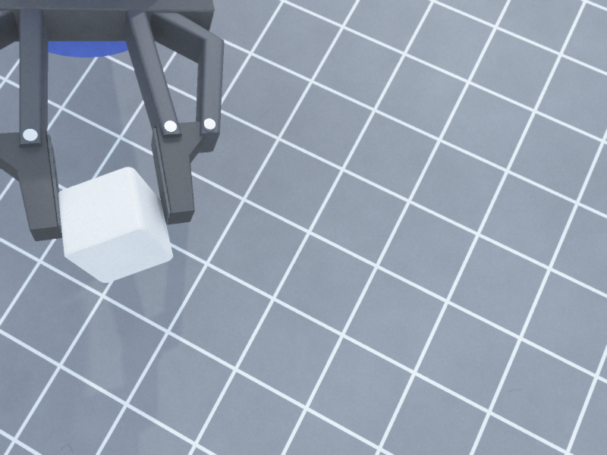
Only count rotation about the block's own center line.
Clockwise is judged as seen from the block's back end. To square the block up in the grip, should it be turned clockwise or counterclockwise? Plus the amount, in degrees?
Counterclockwise, 24°
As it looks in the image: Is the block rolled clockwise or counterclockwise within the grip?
Counterclockwise
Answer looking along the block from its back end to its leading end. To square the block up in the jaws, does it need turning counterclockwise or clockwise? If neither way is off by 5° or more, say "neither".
Counterclockwise
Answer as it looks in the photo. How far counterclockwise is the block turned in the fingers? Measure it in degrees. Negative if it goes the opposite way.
+24
